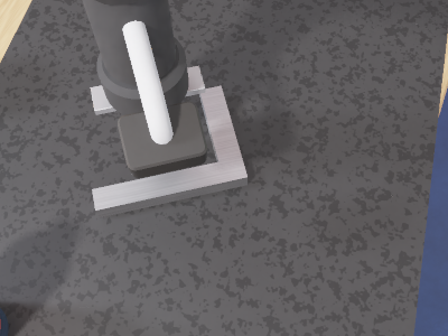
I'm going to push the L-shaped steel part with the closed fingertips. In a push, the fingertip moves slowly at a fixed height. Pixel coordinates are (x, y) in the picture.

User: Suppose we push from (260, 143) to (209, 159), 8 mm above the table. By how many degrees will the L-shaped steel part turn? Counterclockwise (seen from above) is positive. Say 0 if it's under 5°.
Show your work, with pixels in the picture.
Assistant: In the picture, it goes mostly left.
The center of mass is at (189, 164).
The push's line passes through the center of mass.
Pushing left, through the center of mass, slides it with almost no turn.
Answer: 0
